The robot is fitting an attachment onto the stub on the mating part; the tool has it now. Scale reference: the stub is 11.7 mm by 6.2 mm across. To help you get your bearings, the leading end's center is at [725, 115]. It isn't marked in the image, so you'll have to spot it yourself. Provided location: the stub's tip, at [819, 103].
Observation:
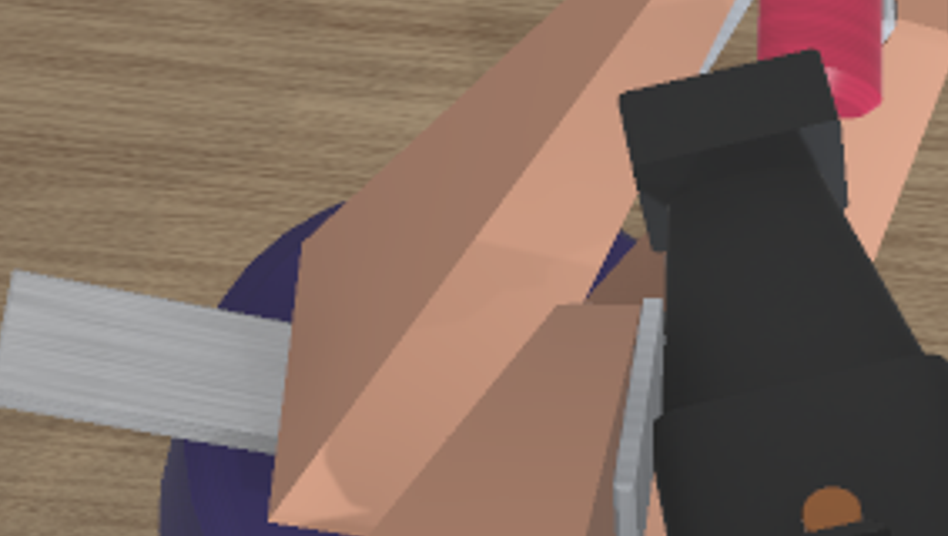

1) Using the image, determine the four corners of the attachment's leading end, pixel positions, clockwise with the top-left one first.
[615, 91], [819, 44], [828, 137], [636, 181]
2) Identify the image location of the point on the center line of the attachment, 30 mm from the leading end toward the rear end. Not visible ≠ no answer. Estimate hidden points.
[798, 407]
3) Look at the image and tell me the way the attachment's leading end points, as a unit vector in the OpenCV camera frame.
[-0.18, -0.85, 0.50]
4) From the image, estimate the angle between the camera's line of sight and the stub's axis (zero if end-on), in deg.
56 degrees
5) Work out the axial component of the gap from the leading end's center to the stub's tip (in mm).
3 mm
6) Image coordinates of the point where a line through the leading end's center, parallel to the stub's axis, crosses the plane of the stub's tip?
[726, 84]
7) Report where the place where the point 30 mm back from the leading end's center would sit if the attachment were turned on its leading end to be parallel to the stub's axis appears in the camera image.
[712, 440]
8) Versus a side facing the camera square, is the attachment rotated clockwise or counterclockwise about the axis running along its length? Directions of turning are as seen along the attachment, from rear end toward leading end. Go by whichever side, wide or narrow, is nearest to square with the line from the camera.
Clockwise
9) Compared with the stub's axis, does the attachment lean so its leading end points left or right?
Left
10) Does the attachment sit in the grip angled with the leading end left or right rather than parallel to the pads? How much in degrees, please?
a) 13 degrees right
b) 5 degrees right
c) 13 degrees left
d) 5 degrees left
c
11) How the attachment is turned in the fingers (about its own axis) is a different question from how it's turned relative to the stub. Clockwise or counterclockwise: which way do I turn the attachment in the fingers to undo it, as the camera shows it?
clockwise
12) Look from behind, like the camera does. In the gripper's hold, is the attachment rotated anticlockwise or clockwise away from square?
It's rotated anticlockwise by 5 degrees.
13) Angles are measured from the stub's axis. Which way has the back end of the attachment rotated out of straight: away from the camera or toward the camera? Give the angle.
Toward the camera, 8°
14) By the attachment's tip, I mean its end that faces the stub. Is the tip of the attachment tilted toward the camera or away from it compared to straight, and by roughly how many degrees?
Away from the camera, 8°
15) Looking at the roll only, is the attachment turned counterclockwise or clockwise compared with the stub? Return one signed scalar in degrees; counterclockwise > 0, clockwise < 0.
29
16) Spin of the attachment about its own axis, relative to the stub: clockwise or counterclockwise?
Counterclockwise
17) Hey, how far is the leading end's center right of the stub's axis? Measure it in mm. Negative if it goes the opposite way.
-8
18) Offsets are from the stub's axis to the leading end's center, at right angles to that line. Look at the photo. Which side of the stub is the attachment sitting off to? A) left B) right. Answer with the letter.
A
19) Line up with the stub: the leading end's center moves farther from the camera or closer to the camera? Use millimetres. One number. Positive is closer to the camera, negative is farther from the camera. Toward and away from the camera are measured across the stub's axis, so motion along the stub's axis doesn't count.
-3
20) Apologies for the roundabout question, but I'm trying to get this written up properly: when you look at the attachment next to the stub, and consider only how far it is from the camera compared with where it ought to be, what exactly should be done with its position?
Move it farther from the camera
